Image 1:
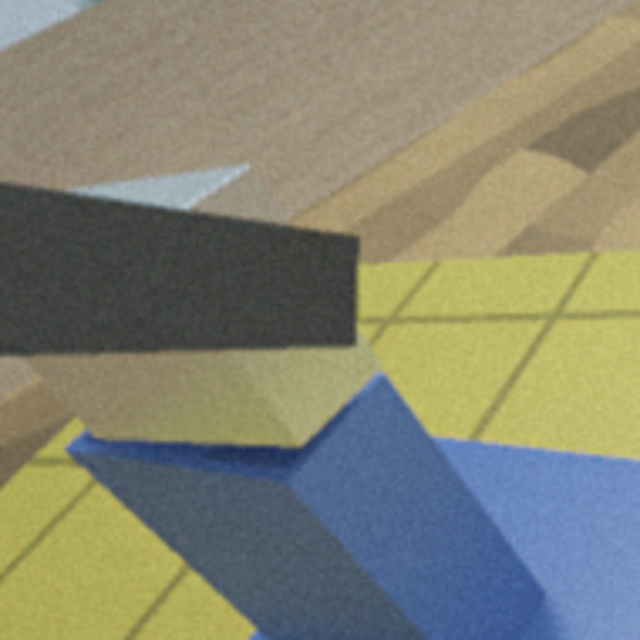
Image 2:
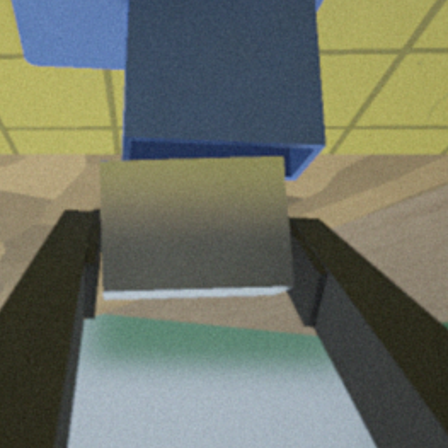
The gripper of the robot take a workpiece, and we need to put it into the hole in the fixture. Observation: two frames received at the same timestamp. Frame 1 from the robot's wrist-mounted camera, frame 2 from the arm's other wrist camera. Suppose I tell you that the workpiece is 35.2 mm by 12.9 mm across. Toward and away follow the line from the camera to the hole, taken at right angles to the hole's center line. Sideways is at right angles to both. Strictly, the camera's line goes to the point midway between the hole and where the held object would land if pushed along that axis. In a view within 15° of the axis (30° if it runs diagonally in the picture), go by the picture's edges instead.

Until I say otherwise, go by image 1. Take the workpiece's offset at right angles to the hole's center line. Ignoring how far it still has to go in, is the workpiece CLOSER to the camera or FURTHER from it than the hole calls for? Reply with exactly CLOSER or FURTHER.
CLOSER

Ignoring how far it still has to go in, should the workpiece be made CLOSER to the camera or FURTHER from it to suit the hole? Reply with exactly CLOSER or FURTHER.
FURTHER

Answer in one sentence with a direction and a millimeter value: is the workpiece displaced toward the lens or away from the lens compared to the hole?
It is displaced 6.1 mm toward the lens.

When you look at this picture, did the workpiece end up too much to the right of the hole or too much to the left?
right

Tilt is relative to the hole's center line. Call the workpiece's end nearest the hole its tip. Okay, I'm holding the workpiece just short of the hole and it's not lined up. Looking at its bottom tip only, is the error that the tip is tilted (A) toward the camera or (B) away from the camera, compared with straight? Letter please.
A

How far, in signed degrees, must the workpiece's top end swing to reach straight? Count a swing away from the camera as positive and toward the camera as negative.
-6°

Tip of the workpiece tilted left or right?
Left

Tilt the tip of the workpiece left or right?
Right

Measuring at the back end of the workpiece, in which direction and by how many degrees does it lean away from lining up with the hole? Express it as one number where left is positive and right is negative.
-3°
